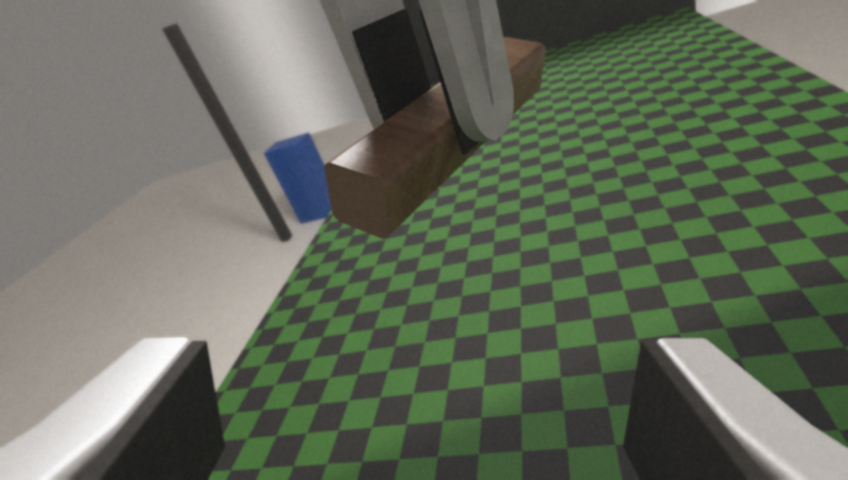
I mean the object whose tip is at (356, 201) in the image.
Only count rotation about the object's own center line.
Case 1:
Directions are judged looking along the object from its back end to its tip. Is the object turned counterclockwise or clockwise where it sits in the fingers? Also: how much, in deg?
21° counterclockwise

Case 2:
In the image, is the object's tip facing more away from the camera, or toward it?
toward
